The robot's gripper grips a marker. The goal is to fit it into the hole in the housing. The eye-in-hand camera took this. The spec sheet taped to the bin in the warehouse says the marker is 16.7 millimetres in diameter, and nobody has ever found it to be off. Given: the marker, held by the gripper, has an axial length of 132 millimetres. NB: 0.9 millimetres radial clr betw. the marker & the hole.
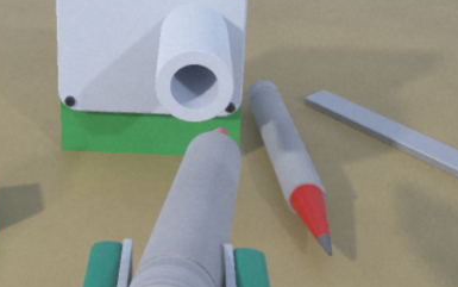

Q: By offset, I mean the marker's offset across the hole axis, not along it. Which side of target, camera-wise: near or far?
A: Far.
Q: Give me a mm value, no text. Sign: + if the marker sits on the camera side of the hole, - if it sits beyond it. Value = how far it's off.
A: -4.1
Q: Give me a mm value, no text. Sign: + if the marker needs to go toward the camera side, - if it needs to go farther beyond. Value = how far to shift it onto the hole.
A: 4.1
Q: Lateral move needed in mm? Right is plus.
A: -9.3 mm
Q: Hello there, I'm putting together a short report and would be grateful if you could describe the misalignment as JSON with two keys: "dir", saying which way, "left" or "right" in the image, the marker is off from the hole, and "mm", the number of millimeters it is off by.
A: {"dir": "right", "mm": 9.3}
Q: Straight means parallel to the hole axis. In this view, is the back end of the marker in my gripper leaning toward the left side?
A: Yes
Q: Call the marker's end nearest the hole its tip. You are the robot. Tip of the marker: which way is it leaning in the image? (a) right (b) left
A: a
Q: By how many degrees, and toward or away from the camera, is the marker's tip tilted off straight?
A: 14 degrees, away from the camera.
